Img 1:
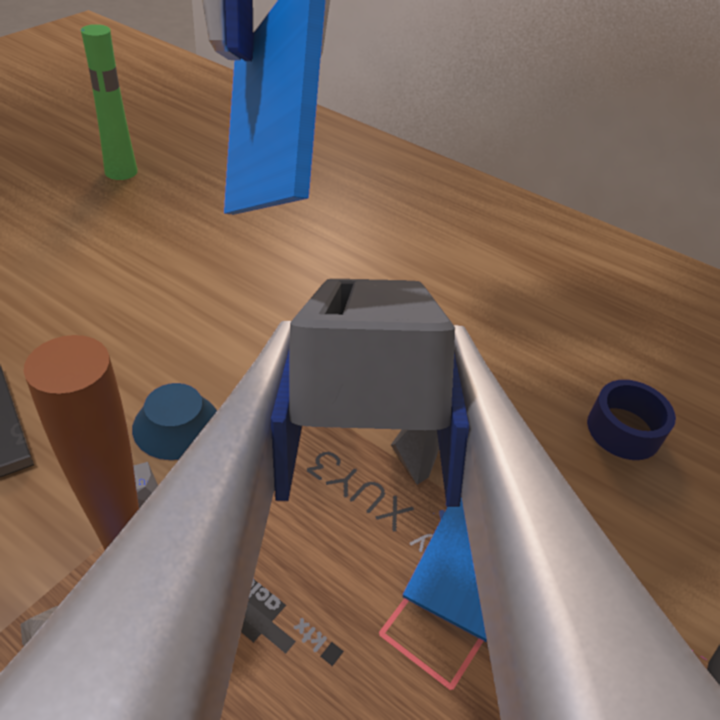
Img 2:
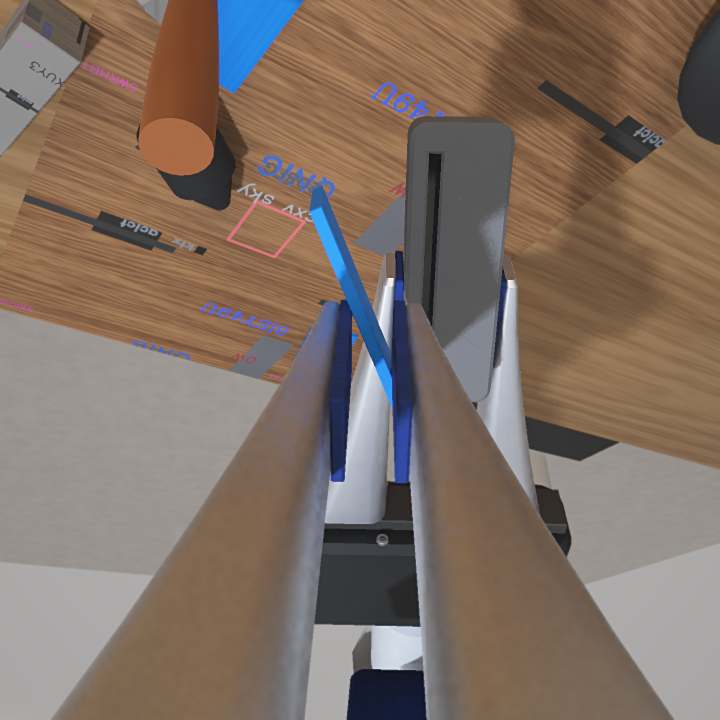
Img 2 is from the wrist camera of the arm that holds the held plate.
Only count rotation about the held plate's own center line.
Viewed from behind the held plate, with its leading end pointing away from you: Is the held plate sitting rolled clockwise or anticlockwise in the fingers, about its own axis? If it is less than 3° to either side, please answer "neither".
anticlockwise
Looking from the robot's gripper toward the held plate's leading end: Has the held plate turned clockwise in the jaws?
no
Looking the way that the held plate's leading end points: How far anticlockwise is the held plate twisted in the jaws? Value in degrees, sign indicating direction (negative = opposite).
22
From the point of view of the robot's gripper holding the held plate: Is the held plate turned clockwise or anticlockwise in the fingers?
anticlockwise
